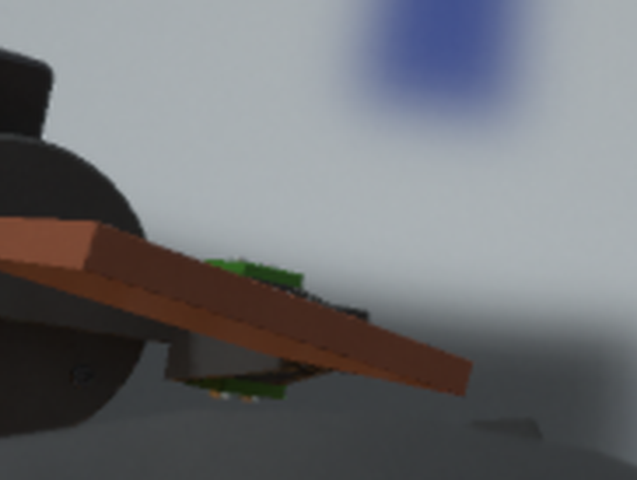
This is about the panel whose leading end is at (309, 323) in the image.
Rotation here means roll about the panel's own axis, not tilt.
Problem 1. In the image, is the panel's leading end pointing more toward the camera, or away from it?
toward
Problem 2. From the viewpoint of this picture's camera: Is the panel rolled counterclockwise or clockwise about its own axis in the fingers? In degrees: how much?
7° clockwise
